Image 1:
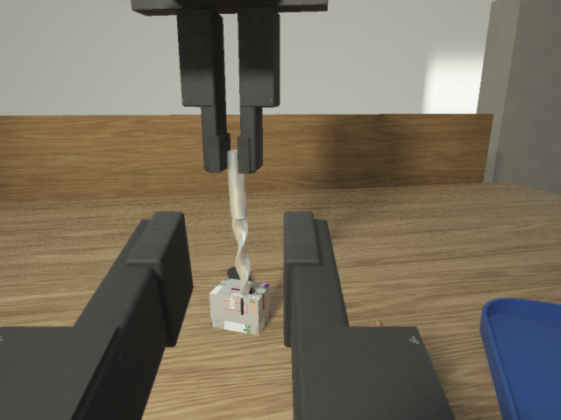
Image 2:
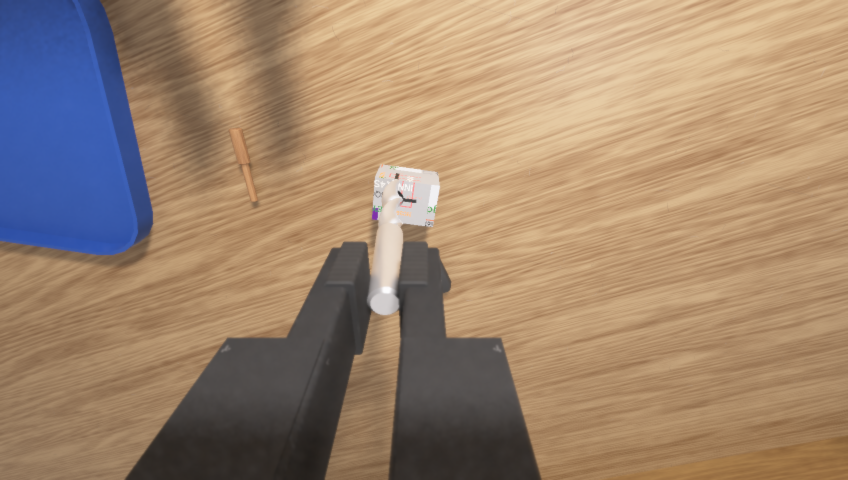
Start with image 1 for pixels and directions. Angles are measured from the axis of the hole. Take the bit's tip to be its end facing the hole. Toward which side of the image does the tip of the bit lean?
Right

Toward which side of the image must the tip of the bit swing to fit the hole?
Left

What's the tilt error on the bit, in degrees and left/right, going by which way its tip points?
3° right

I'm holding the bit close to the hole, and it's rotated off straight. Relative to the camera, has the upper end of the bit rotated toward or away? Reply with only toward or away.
away

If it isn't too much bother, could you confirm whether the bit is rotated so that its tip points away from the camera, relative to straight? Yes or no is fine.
No

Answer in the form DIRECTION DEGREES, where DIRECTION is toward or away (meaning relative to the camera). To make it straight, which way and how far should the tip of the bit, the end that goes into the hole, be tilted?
away 2

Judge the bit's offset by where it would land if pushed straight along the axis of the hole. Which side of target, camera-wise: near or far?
Near.

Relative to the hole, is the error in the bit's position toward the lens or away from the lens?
Toward the lens

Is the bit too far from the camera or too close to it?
Too close to the camera, by 8 mm.

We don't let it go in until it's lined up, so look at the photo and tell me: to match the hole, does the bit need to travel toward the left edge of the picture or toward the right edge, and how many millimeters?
Toward the right edge, 2 mm

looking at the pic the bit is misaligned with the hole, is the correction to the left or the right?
to the right
